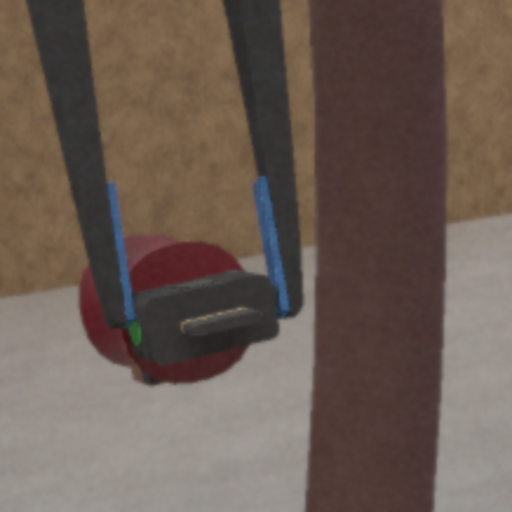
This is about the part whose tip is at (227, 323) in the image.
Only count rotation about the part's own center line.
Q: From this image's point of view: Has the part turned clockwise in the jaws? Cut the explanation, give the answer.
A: No

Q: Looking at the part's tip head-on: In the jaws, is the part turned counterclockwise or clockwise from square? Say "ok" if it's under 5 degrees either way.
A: Counterclockwise

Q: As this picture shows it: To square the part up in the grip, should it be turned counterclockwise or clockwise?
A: Clockwise
